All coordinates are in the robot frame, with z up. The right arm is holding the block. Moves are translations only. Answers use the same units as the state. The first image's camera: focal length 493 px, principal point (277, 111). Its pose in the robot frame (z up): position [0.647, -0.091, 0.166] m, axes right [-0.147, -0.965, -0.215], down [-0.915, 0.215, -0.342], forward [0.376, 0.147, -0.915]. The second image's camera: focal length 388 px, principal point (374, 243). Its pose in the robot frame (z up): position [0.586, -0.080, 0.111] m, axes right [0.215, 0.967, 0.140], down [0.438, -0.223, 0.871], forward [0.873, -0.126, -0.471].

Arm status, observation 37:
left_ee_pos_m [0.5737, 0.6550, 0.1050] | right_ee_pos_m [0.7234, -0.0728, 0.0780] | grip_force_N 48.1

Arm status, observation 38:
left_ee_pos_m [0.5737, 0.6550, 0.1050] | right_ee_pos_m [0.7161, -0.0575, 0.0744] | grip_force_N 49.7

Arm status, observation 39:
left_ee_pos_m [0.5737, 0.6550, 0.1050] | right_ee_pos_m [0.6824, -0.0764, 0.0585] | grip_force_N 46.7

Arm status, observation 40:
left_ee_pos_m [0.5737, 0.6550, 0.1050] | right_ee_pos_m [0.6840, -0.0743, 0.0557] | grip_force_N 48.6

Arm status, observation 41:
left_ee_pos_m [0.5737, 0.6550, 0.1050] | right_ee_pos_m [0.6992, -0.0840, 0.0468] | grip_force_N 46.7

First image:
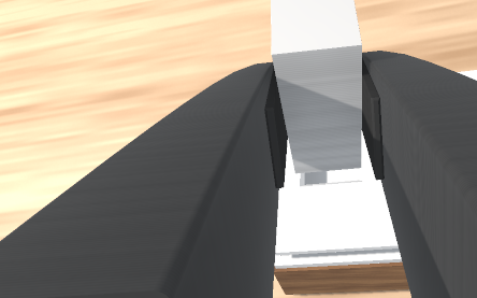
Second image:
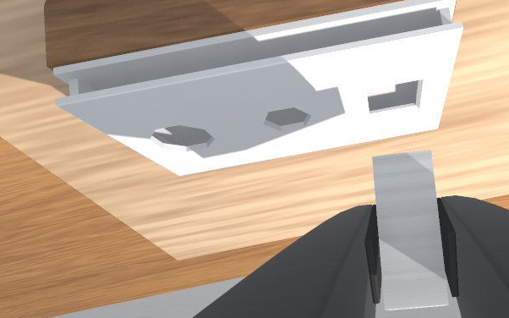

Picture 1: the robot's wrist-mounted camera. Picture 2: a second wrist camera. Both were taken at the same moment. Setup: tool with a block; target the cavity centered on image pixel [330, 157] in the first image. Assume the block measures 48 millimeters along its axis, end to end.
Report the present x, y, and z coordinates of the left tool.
[0.5737, 0.6550, 0.1050]
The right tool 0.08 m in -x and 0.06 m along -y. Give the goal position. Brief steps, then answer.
Now at [0.6992, -0.0840, 0.0468]
Move by [-0.0800, -0.0600, 0.0000]
x: 0.6992 - 0.0800 = 0.6192
y: -0.0840 - 0.0600 = -0.1440
z: 0.0468 + 0.0000 = 0.0468
Answer: [0.6192, -0.1440, 0.0468]
